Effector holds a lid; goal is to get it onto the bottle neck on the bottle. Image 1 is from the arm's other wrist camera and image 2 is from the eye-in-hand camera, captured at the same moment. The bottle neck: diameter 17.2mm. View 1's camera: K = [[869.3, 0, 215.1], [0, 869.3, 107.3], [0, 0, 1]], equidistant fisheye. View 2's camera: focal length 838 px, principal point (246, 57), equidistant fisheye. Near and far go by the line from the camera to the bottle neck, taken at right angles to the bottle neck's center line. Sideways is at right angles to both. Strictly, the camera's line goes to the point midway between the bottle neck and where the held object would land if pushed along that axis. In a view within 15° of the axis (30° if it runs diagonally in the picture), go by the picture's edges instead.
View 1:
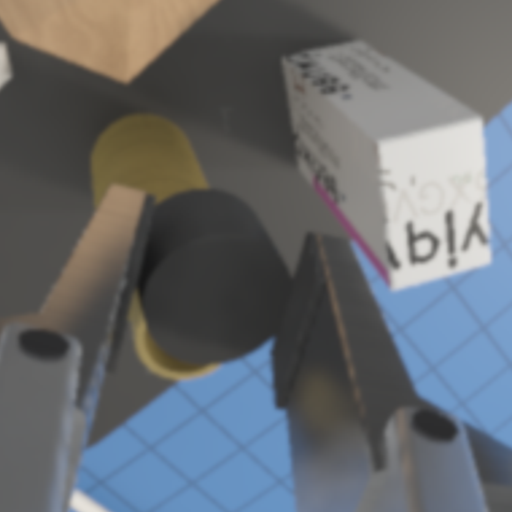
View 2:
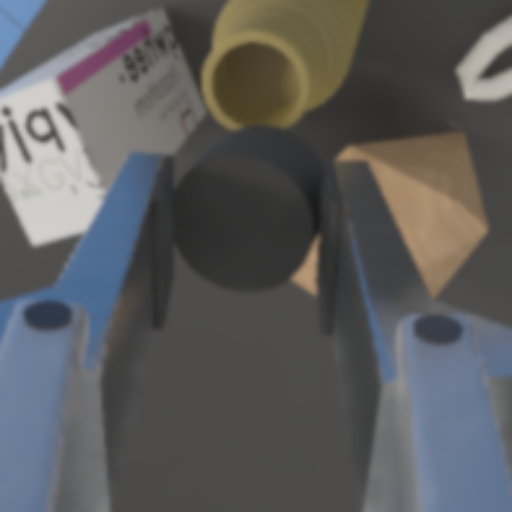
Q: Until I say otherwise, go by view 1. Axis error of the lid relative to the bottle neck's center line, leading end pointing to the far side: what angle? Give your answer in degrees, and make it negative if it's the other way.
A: -4
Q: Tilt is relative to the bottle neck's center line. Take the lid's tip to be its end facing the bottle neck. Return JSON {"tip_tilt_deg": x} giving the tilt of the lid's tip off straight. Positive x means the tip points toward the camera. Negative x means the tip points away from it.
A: {"tip_tilt_deg": 4}
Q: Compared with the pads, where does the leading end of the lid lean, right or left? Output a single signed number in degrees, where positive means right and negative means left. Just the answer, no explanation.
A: -14
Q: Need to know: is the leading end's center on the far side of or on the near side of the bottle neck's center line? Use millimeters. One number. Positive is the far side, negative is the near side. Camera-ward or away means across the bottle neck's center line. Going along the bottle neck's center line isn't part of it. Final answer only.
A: -16
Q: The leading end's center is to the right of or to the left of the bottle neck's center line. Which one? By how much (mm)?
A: right, 6 mm
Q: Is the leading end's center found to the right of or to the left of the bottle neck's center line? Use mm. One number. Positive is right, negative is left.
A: 6
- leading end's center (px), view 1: (197, 250)
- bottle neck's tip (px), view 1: (187, 337)
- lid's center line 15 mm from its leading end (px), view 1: (218, 300)
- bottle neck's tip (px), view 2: (255, 86)
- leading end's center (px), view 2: (264, 188)
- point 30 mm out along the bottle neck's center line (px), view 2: (210, 152)
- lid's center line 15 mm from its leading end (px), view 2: (240, 224)
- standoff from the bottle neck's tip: 2 mm
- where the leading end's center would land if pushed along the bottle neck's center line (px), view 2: (266, 184)
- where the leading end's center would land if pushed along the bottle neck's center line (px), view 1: (196, 245)
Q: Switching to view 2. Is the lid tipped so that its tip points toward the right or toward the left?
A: Its tip points toward the right.
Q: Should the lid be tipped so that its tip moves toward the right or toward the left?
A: Its tip should move toward the left.
